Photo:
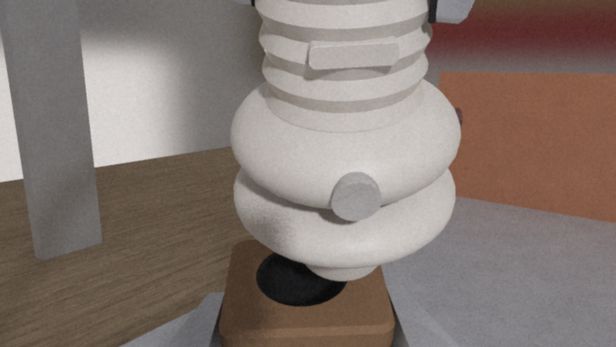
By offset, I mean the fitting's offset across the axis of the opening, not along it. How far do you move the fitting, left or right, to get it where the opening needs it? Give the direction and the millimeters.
12.4 mm left

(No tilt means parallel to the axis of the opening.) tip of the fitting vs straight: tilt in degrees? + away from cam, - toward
+8°

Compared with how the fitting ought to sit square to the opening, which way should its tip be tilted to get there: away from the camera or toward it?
Toward it

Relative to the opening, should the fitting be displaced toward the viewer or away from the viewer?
Away from the viewer

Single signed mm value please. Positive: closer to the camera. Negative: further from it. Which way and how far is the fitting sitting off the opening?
4.9

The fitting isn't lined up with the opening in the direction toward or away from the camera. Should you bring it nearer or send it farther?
Farther
